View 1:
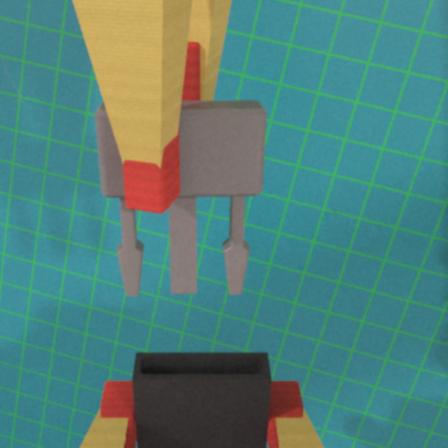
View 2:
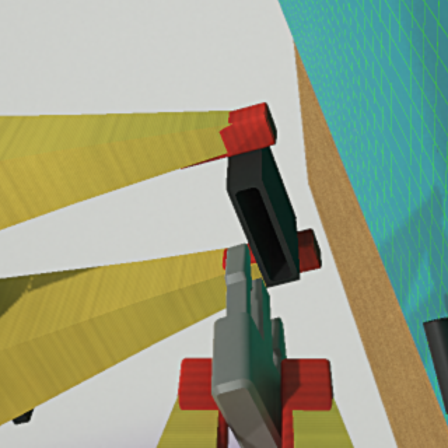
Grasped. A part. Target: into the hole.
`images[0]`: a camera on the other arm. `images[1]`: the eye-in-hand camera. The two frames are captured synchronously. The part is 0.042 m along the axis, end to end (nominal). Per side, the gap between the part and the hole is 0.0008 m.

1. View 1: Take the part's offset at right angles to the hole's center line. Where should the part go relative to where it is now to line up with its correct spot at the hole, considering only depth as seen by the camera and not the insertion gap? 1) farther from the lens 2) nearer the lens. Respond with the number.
1
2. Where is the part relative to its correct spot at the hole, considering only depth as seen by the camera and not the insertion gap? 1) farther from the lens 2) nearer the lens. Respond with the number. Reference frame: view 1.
2
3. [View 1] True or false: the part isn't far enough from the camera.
True
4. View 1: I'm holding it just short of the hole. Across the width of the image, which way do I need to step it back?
To the right.
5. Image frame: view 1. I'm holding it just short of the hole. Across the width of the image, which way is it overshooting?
To the left.
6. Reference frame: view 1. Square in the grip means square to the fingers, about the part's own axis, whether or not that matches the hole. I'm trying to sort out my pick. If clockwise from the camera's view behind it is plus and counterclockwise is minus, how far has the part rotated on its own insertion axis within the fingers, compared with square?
-20°
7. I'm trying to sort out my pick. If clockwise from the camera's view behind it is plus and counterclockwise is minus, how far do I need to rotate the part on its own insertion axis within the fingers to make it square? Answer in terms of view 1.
20°
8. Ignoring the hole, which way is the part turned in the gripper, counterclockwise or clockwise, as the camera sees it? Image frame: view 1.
It's turned counterclockwise in the gripper.
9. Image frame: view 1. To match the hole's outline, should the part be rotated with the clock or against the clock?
with
